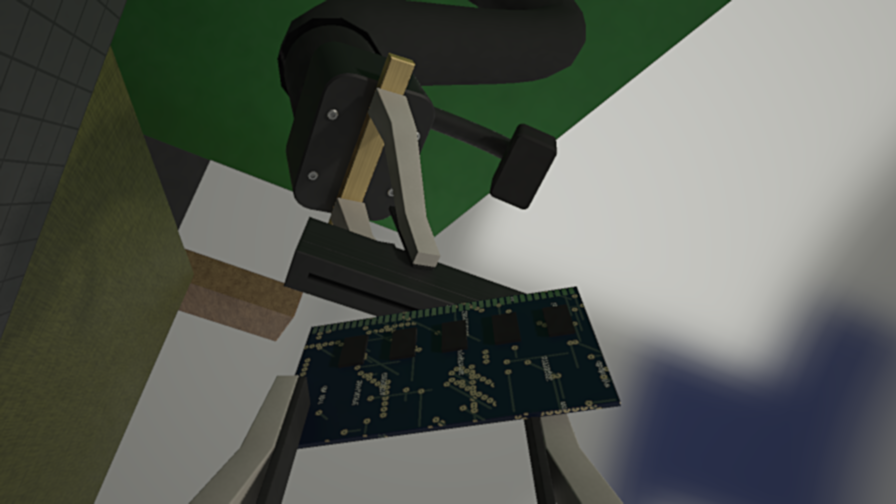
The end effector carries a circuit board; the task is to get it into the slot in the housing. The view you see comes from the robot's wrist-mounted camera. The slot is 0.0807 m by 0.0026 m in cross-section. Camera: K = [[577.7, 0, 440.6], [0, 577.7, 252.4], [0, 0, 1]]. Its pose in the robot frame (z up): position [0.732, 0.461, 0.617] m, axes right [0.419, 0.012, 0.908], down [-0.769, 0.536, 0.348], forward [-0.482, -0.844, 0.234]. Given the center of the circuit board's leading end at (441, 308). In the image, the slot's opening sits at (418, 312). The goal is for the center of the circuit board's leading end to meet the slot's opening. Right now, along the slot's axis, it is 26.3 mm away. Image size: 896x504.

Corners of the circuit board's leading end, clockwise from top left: (317, 325), (570, 286), (571, 290), (318, 329)
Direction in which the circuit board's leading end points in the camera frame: [0.01, -0.48, 0.88]
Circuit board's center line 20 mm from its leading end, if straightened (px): (441, 354)
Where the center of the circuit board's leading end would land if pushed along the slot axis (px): (442, 260)
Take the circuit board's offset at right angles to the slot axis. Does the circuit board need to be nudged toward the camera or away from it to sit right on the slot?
Away from it
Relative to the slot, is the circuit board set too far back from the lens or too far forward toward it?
Too far forward toward the lens, 22.0 mm.
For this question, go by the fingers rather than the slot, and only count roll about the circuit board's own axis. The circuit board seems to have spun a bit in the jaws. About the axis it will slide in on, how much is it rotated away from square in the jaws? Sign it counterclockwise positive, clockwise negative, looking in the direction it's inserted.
10°
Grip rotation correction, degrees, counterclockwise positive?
-10°
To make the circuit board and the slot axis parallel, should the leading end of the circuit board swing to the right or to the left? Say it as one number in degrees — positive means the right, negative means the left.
0
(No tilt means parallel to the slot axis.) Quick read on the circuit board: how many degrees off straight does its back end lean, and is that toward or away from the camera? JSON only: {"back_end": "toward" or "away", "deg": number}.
{"back_end": "toward", "deg": 3}
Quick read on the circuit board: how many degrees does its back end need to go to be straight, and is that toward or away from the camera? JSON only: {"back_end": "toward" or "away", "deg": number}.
{"back_end": "away", "deg": 3}
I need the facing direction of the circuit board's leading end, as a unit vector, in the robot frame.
[-0.05, -1.00, 0.05]
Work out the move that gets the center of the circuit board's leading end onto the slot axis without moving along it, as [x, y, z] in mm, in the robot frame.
[-23.2, 0.0, 1.5]
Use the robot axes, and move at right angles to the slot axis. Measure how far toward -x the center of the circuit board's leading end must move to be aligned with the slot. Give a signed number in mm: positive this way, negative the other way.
+23.2
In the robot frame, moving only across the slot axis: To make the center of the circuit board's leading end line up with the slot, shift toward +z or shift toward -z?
+z
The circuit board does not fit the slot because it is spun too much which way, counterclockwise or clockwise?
counterclockwise
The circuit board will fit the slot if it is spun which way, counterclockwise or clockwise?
clockwise
